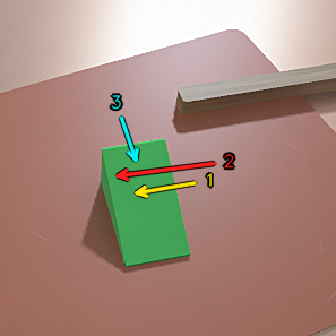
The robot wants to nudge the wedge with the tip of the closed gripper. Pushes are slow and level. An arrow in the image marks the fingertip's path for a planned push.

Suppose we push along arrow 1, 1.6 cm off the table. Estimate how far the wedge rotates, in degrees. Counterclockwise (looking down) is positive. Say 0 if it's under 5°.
0
